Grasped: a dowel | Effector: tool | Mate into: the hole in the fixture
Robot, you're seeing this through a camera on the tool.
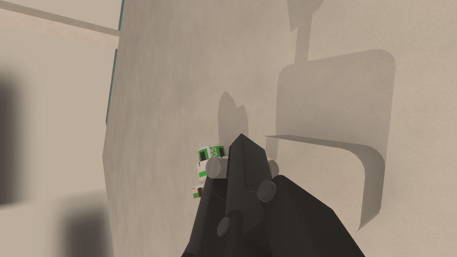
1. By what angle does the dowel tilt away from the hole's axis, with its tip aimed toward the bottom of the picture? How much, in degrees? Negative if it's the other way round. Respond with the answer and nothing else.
7
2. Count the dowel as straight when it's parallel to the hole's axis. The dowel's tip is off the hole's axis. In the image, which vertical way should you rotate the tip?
Up
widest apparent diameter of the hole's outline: 19 px
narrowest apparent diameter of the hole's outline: 14 px
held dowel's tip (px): (265, 170)
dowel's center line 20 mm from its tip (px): (243, 169)
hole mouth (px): (270, 168)
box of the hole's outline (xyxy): [263, 159, 278, 178]
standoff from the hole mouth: 0.0046 m
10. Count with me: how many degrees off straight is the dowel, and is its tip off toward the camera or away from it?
13 degrees, away from the camera.
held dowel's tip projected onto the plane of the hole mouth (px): (270, 168)
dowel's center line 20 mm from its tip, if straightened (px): (238, 175)
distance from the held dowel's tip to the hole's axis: 0.0000 m
